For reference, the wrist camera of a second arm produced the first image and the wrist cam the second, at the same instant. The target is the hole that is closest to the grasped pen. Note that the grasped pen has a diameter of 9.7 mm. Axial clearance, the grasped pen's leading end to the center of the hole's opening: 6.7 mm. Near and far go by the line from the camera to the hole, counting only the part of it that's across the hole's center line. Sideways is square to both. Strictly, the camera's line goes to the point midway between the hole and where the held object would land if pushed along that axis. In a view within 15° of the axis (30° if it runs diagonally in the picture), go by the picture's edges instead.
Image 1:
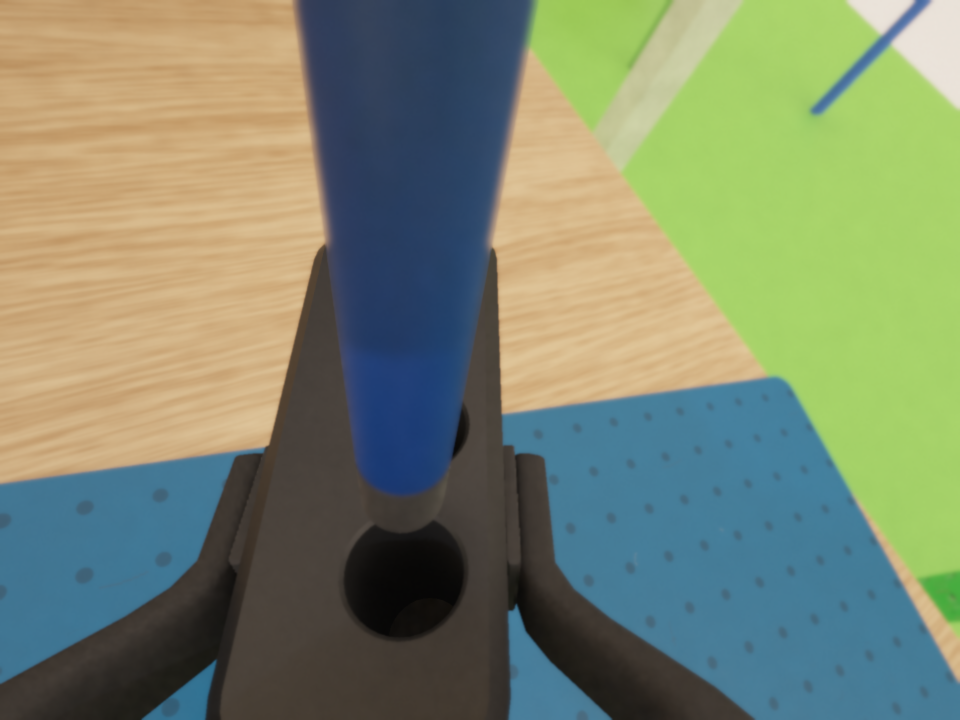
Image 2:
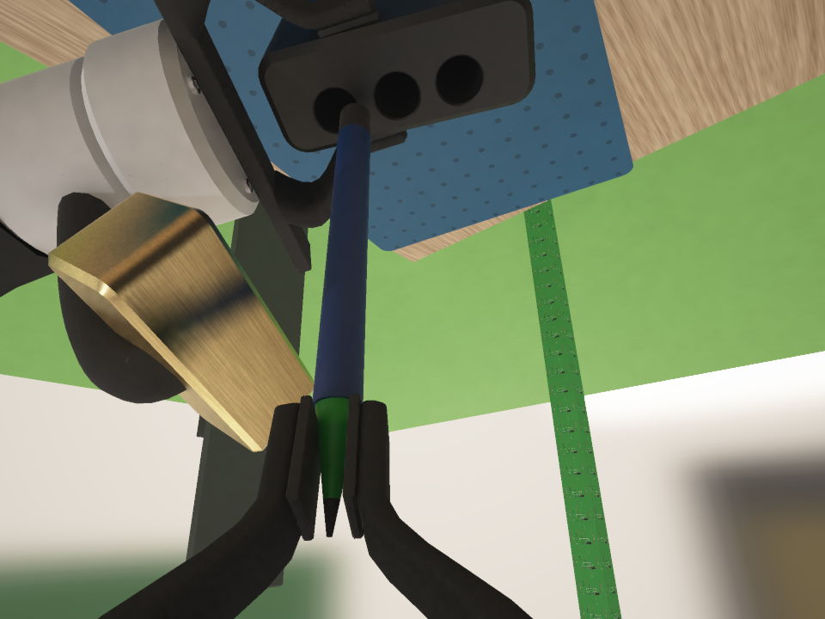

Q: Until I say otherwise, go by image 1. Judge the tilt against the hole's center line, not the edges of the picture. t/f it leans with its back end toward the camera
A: true
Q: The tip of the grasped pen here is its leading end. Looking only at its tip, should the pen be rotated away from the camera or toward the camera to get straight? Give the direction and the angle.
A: Toward the camera, 4°
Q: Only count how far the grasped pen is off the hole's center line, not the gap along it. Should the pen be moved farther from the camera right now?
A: No
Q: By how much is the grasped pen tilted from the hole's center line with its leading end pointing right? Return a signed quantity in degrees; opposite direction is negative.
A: -6
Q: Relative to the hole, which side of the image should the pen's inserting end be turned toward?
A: Right
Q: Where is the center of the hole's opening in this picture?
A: (403, 570)
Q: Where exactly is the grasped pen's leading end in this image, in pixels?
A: (402, 494)
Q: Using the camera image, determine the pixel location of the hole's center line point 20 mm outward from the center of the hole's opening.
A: (381, 506)
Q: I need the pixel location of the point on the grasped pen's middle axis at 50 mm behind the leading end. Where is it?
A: (413, 90)
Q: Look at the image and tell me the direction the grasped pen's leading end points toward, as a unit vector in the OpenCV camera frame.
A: [-0.12, 0.56, 0.82]
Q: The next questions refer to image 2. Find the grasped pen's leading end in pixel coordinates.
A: (355, 115)
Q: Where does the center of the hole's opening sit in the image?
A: (336, 111)
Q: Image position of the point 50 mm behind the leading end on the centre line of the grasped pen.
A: (348, 226)
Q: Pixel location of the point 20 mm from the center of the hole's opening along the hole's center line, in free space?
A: (331, 141)
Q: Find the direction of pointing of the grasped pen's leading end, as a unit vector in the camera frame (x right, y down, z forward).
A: [-0.03, -0.80, 0.60]
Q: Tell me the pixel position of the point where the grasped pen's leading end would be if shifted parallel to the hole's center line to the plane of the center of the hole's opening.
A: (356, 106)
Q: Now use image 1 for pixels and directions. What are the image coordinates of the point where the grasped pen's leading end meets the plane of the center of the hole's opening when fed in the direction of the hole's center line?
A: (408, 516)
